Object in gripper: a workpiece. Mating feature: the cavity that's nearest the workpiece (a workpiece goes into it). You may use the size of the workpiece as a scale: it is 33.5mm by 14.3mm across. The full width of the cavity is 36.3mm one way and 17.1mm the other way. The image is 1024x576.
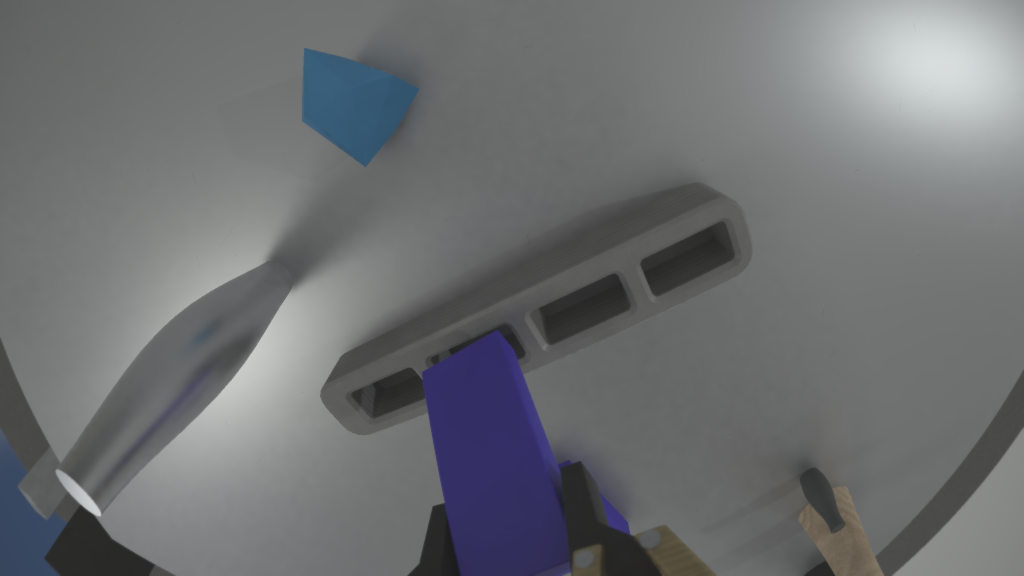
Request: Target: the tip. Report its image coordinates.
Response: (467, 361)
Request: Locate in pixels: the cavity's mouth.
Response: (477, 360)
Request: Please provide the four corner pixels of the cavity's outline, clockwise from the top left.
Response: (427, 361), (506, 325), (527, 358), (450, 390)
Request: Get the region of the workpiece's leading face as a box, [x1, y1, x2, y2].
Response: [420, 329, 514, 390]
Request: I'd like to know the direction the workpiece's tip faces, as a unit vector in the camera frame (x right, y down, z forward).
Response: [-0.26, -0.60, 0.76]
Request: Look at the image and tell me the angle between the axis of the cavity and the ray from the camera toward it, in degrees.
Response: 36 degrees
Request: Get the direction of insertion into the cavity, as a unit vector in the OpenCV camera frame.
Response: [0.02, -0.43, 0.90]
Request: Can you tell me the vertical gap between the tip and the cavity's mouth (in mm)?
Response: 8.3 mm
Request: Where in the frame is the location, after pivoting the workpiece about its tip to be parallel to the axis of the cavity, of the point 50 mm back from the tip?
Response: (450, 462)
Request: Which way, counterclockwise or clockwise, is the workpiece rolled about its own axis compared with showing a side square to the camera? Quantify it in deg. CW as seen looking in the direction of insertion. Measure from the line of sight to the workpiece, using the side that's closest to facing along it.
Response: counterclockwise, 21 degrees
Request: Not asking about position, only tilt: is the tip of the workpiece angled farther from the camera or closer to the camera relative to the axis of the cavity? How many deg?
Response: closer, 9 degrees
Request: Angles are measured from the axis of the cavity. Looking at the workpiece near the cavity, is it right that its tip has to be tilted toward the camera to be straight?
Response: No
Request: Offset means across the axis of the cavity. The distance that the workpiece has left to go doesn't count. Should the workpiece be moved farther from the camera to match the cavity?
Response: Yes
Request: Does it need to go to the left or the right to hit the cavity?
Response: right
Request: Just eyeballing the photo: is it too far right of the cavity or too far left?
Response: It's too far left.
